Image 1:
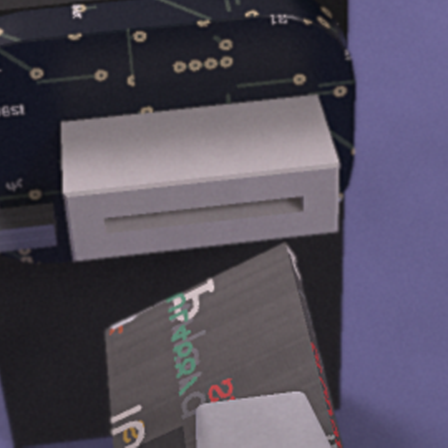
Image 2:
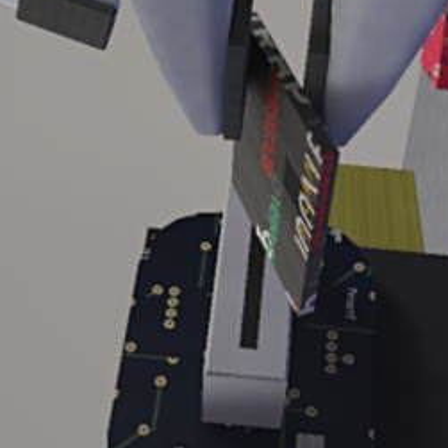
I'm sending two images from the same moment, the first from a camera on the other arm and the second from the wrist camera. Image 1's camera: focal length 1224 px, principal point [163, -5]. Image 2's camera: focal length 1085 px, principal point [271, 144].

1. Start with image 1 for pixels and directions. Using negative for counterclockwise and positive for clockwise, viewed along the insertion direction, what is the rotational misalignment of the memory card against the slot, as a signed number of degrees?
-27°

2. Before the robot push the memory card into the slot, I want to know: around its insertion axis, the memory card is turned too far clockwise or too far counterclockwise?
Too far counterclockwise

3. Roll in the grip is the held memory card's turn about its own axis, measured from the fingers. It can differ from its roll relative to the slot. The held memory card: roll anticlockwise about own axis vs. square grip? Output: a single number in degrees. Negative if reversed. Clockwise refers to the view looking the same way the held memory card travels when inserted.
27

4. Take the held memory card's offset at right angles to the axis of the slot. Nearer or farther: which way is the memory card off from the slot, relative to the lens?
Farther

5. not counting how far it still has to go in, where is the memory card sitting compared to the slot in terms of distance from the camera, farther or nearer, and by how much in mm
farther, 2 mm
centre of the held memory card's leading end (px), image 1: [197, 290]
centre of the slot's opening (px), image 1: [204, 214]
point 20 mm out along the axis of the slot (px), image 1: [226, 342]
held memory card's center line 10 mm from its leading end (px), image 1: [208, 359]
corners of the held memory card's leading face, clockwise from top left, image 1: [104, 328], [285, 241], [293, 252], [114, 338]
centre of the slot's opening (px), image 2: [255, 275]
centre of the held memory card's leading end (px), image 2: [270, 245]
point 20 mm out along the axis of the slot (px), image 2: [262, 188]
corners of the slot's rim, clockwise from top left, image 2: [253, 208], [269, 209], [257, 349], [238, 348]
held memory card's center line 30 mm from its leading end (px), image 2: [286, 91]
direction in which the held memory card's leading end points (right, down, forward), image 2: [-0.06, 0.66, 0.75]
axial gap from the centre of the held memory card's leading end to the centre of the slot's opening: 0.011 m
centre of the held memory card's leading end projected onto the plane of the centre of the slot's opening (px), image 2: [265, 288]
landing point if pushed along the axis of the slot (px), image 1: [188, 227]
